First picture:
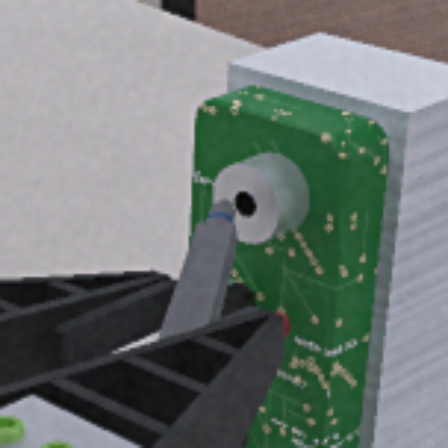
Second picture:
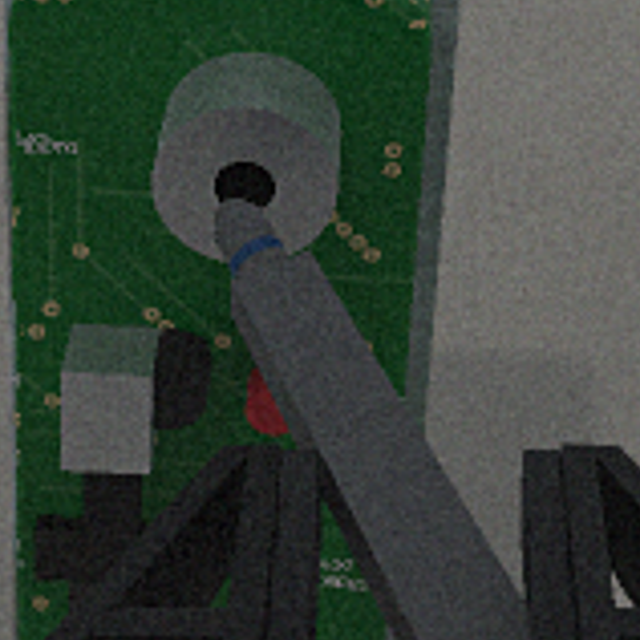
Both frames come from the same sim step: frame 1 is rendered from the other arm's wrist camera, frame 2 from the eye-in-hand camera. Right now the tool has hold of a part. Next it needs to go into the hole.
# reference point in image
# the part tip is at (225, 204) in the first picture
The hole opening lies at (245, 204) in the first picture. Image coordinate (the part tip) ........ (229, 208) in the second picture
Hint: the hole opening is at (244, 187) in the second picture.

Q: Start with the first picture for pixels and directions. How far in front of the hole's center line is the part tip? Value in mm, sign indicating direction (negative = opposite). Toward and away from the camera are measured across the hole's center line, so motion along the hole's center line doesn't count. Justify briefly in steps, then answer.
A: The first picture: tip at (225, 204), hole at (245, 204)
The second picture: tip at (229, 208), hole at (244, 187)
Let g be the gap along the axis, d the offset away from the first picture's camera, and s the offset downward in the first picture
s ≈ -1.0 mm
In the first picture it looks 2.7 mm out along the axis: 0.69 g + 0.72 d = 2.7
In the second picture it looks -0.8 mm across the axis (right is positive): -0.78 d + 0.63 s = -0.8
Solving: g = 3.7 mm, d = 0.2 mm
Final answer: -0.2
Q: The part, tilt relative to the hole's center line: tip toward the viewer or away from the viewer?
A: away
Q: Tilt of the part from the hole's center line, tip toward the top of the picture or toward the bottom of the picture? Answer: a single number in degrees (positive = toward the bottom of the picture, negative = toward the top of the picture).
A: -31
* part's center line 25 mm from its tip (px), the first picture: (193, 316)
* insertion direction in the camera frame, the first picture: [0.81, -0.27, 0.52]
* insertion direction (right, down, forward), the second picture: [0.00, -0.40, 0.92]
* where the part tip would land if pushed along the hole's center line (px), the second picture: (234, 177)
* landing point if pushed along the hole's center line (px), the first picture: (241, 198)
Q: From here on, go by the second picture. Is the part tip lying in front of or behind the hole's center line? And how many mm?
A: in front, 0.7 mm
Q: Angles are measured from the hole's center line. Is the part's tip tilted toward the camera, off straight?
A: Yes.
